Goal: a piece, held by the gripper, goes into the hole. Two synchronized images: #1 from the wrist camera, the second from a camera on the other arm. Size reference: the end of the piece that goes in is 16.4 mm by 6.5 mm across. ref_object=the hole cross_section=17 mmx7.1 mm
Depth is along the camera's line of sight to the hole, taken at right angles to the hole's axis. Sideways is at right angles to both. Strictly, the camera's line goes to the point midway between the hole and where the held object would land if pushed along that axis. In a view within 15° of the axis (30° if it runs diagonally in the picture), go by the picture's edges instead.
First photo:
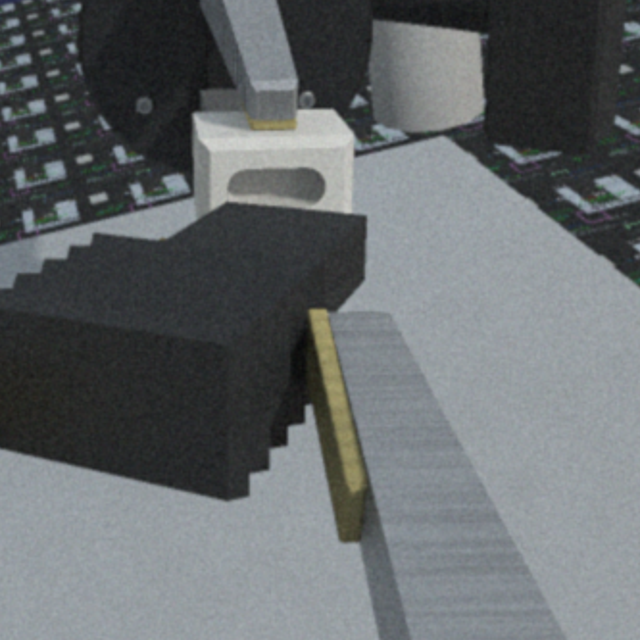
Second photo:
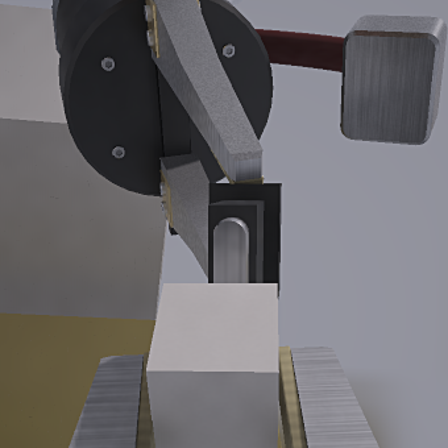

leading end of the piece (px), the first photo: (308, 228)
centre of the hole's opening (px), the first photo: (276, 188)
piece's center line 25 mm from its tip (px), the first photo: (250, 276)
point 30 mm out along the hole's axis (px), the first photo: (301, 244)
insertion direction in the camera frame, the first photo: [0.01, -0.30, 0.95]
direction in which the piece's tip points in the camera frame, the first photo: [0.45, -0.25, 0.86]
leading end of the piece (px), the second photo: (229, 261)
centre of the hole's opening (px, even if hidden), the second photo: (225, 342)
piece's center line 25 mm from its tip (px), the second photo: (239, 249)
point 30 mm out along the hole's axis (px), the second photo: (231, 250)
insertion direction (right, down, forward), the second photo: [-0.06, 0.59, -0.81]
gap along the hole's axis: 22 mm
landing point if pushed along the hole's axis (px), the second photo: (224, 332)
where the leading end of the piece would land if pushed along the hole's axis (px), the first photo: (288, 188)
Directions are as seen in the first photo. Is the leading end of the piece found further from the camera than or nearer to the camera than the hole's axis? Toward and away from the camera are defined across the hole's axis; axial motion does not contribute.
further
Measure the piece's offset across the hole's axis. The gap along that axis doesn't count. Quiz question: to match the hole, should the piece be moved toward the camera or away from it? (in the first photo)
Toward it
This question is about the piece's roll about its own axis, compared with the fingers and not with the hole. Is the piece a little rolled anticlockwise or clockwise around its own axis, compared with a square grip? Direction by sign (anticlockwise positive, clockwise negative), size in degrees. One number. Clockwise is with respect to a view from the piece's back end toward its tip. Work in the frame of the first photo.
-1
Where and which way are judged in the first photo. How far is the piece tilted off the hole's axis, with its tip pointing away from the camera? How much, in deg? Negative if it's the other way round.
+14
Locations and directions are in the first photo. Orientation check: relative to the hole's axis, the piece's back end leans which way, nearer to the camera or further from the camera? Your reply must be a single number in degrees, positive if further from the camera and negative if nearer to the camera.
-14
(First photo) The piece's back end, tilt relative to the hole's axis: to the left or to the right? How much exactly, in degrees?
23° left
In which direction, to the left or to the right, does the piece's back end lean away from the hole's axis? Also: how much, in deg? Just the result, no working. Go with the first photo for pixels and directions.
23° left
